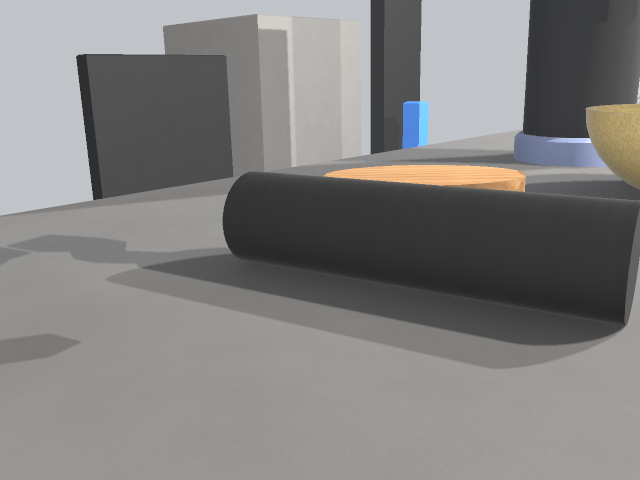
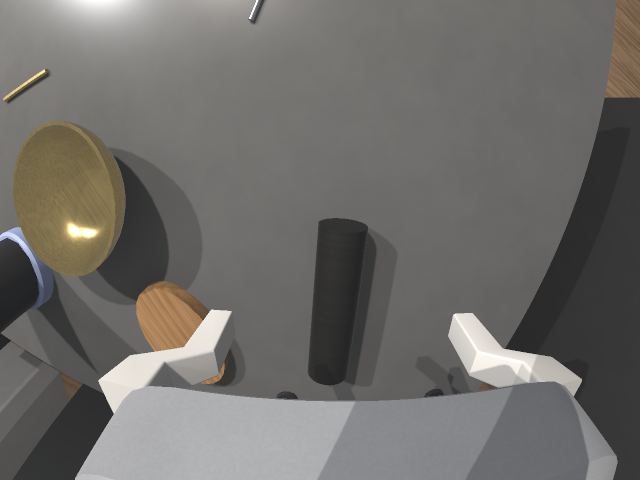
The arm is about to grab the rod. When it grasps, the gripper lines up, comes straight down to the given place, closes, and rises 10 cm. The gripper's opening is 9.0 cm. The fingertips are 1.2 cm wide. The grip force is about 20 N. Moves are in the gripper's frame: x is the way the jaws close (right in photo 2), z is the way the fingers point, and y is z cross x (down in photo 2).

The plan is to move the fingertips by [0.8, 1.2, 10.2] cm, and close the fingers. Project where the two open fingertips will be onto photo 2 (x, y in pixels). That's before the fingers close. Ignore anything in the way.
[282, 258] and [409, 260]

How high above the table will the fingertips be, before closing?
1.7 cm

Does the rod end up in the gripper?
Yes

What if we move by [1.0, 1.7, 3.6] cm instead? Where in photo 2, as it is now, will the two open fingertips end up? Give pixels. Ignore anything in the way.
[271, 314] and [438, 315]

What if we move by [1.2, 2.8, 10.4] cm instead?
[289, 277] and [411, 279]
